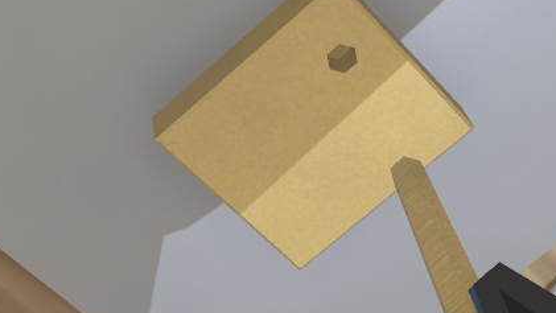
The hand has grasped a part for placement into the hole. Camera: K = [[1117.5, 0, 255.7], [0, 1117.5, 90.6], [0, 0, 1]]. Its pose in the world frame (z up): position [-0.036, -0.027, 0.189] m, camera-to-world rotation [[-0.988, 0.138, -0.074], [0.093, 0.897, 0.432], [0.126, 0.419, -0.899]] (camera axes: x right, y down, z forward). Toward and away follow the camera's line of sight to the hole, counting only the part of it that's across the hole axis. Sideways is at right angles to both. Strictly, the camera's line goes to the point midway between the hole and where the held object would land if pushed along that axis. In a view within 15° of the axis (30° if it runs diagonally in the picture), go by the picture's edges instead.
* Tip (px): [407, 172]
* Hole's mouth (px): [342, 58]
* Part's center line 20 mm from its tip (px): [428, 220]
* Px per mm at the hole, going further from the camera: 5.2
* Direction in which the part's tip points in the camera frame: [0.00, -0.23, 0.97]
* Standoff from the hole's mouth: 3.83 cm
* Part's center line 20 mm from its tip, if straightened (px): [446, 248]
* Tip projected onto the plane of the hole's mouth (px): [352, 65]
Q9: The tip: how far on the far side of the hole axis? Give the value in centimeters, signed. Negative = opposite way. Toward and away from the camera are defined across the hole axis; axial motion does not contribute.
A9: +0.20
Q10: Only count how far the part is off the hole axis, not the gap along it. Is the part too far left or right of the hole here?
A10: right
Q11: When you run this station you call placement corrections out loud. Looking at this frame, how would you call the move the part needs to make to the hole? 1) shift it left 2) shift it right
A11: 1
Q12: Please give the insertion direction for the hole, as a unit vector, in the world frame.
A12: [0.00, 0.00, -1.00]
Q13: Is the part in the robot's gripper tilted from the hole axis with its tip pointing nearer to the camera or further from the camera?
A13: Further
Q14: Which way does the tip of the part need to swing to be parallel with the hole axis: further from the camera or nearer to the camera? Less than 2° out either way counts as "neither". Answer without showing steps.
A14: Nearer
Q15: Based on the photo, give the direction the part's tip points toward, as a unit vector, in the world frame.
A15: [-0.10, 0.21, -0.97]
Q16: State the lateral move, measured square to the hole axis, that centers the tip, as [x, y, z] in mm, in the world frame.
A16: [1.7, -1.5, 0.0]
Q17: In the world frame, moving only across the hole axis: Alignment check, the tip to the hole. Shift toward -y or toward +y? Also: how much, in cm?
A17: 0.15 cm -y
